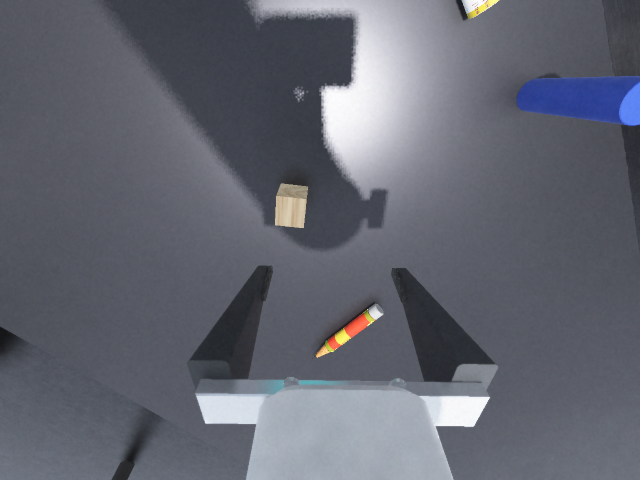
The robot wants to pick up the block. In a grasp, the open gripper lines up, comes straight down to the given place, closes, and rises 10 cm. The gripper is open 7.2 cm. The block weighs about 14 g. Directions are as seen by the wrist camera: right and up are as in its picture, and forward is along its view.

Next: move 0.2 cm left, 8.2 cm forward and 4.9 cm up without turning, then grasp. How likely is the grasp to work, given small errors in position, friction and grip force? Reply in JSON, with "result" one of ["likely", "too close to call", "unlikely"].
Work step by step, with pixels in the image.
Open fingertips: (286, 204) and (365, 206)
Their height above the table: 1.9 cm
Way in: a finger hits the block at (284, 213).
Answer: {"result": "unlikely"}

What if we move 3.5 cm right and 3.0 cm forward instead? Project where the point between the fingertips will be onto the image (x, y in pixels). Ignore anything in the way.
(379, 265)

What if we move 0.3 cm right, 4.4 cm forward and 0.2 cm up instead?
(333, 260)

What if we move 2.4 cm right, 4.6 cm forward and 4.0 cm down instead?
(361, 314)

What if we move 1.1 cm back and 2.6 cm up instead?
(333, 226)

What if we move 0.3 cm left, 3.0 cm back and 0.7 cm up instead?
(328, 262)

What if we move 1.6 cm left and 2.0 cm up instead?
(305, 237)

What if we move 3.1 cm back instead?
(334, 276)

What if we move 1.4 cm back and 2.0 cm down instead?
(333, 309)
